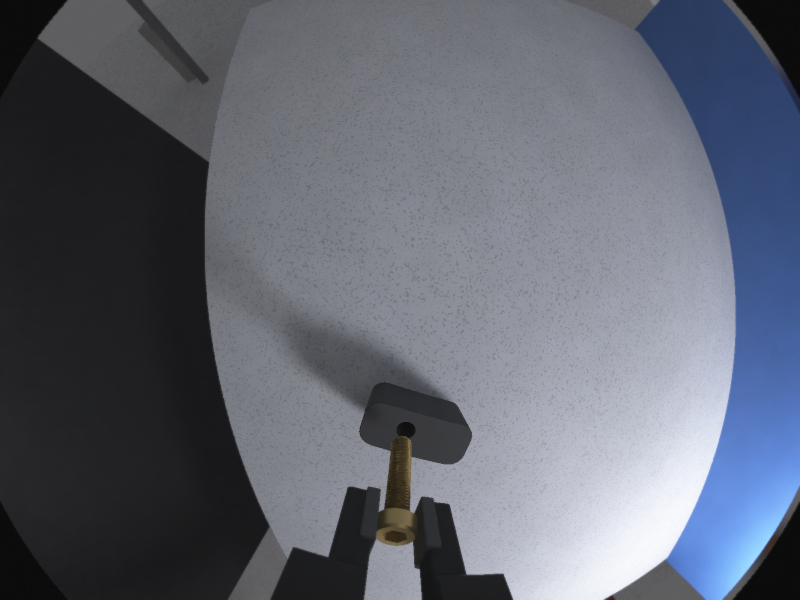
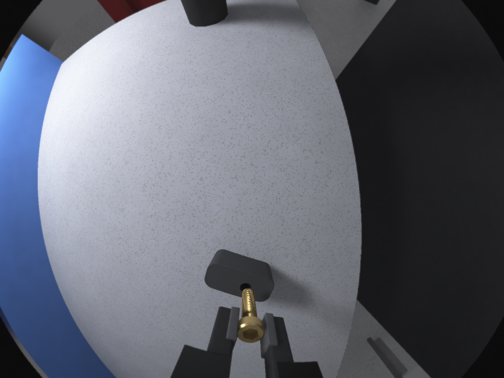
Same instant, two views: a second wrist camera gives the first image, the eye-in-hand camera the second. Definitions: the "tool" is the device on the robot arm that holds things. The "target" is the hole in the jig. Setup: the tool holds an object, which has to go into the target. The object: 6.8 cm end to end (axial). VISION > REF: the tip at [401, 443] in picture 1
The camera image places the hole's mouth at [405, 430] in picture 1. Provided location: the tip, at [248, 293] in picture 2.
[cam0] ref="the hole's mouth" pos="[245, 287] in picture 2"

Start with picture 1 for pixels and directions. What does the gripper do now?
Tilt the object's rear end 3° right and 9° towards the camera, pivoting on its tip. Shift the object 2.9 mm right and 1.9 mm towards the camera. Then push it straight in.
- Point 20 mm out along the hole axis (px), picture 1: [406, 445]
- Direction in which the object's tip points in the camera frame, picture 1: [0.04, -0.16, 0.99]
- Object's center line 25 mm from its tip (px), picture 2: [248, 304]
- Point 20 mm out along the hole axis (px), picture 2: [245, 298]
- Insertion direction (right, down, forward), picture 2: [0.00, 0.00, 1.00]
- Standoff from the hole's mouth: 13.7 mm
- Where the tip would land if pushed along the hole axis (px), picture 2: [248, 286]
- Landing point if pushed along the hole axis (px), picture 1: [401, 433]
